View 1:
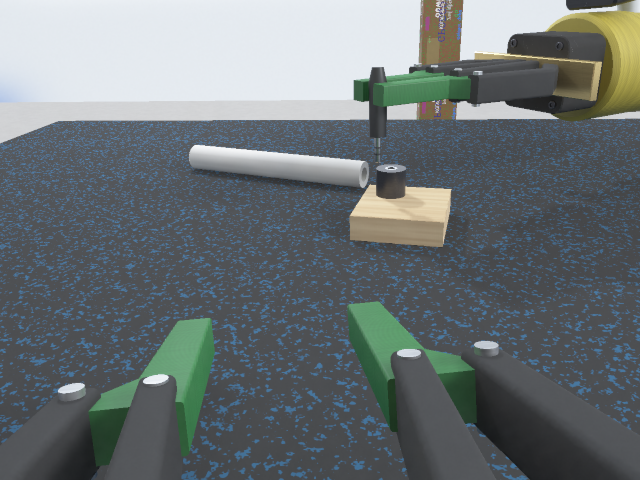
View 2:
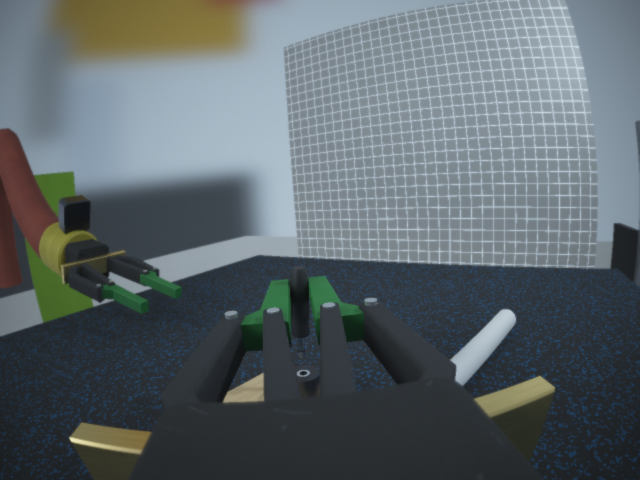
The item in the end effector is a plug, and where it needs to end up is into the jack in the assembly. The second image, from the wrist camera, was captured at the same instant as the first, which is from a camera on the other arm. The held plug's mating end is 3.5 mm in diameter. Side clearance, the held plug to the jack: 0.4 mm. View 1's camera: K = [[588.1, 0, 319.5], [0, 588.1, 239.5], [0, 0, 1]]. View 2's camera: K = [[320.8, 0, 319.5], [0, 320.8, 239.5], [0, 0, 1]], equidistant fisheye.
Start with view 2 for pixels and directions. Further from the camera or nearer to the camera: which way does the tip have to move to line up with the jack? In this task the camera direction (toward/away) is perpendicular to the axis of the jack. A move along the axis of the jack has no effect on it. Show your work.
View 2: tip at (301, 357), jack at (303, 373)
View 1: tip at (377, 162), jack at (391, 168)
Let g be the gap along the axis, d the offset away from view 2's camera, and s the offset to the right in view 2
s ≈ 0.1 mm
In view 2 it looks 8.7 mm out along the axis: 0.85 g + 0.53 d = 8.7
In view 1 it looks -7.2 mm across the axis (right is positive): -0.8 d - 0.6 s = -7.2
Solving: g = 4.7 mm, d = 8.9 mm
Answer: nearer
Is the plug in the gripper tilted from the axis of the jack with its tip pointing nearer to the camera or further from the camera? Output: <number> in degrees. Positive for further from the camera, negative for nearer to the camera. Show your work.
If it were straight, the plug would be seen about 61° from end-on
It's seen about 59° from end-on
Its rear end leans 61 - 59 = 2° nearer to the camera, so its tip points further from the camera
Answer: +2
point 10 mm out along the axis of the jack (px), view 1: (391, 150)
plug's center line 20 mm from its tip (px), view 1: (377, 124)
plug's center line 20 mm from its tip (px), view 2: (300, 323)
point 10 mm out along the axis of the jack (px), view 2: (301, 356)
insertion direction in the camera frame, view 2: [0.07, 0.99, 0.15]
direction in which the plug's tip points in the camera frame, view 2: [0.01, 0.98, 0.18]
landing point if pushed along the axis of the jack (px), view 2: (302, 364)
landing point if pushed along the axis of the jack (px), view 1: (377, 170)
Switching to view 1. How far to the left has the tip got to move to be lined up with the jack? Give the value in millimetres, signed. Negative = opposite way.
-7.2
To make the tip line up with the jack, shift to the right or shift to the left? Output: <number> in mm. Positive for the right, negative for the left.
+7.2
